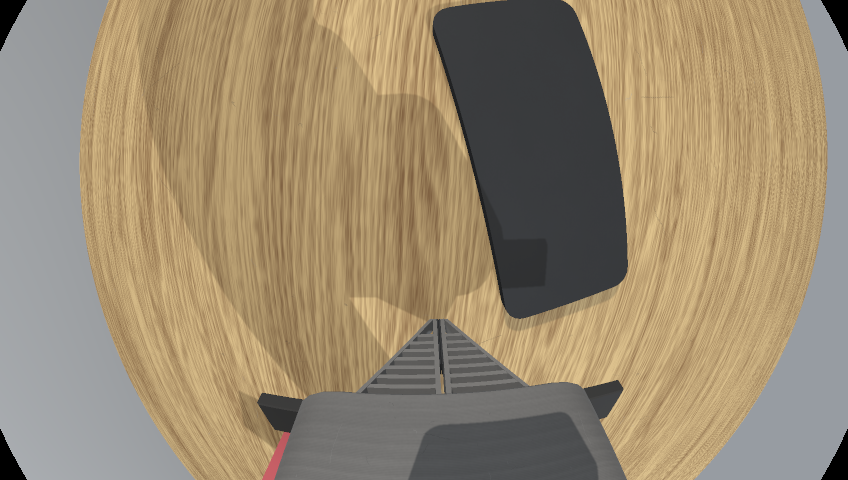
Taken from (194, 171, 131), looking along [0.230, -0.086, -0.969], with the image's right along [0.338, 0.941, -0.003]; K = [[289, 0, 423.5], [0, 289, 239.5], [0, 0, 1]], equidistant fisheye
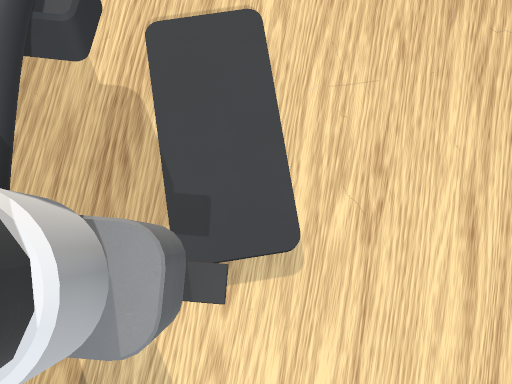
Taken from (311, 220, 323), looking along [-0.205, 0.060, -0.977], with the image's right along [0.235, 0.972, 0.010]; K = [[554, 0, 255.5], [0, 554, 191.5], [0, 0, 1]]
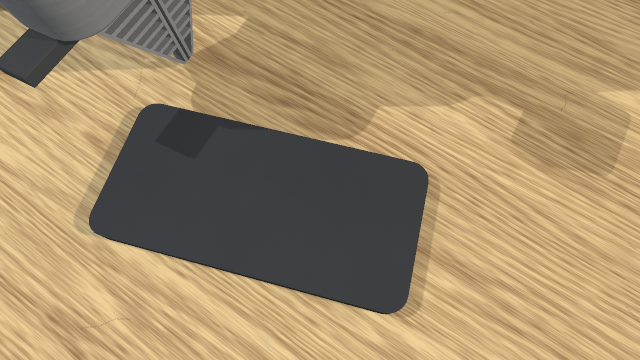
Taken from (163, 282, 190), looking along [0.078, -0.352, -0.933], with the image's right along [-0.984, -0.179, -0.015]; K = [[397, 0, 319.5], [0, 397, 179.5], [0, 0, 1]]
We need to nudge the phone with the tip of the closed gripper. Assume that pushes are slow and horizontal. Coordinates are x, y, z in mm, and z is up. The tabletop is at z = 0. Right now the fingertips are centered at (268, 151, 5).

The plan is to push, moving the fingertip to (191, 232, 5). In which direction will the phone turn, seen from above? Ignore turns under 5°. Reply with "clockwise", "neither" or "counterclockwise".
neither
